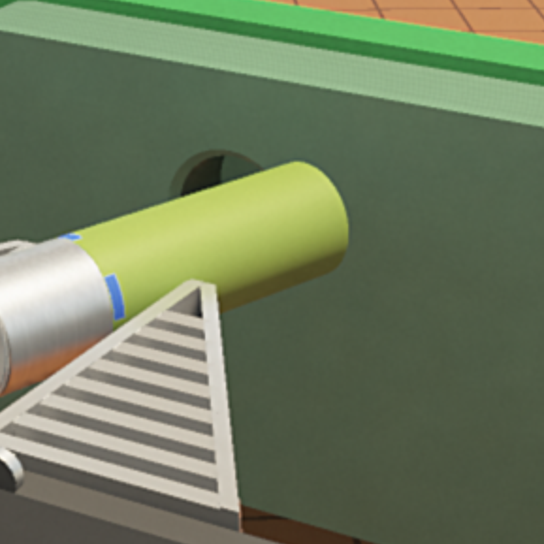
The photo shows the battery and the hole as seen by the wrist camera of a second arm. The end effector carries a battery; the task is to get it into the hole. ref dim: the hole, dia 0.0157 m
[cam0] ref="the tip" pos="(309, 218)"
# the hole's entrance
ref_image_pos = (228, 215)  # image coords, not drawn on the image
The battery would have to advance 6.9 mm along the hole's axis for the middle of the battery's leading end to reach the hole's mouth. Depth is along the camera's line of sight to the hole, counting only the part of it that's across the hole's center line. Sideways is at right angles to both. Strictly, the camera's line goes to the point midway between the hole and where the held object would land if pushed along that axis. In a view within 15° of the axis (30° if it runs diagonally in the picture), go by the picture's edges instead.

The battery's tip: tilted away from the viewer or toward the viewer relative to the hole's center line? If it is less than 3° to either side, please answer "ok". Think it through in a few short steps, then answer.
Tip at (309, 218)
30 mm back along its center line: (117, 285)
If it were straight, that would be at (190, 308)
The difference has a component of 56.5 px away from the viewer
At about 7.07 px/mm, that's 56.5 / 7.07 = 8.0 mm
Its back end leans asin(8.0 / 30) = 15° that way, so its tip points toward the viewer
Answer: Toward

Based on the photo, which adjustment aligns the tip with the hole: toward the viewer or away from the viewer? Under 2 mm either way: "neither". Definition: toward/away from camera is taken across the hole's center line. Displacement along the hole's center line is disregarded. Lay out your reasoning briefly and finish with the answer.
Tip at (309, 218), hole at (228, 215)
Gap along the axis ≈ 6.9 mm
Pushed straight in, it lands at (333, 199)
Its miss has a component of 94.9 px toward the viewer
Scale that way ≈ 6.52 px/mm
Offset = 94.9 / 6.52 = 14.6 mm
Answer: Away
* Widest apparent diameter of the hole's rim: 120 px
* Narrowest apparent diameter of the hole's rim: 98 px
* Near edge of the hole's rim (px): (268, 186)
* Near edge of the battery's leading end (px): (340, 192)
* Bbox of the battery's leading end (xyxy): [270, 161, 350, 274]
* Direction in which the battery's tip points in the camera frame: [0.75, -0.25, 0.61]
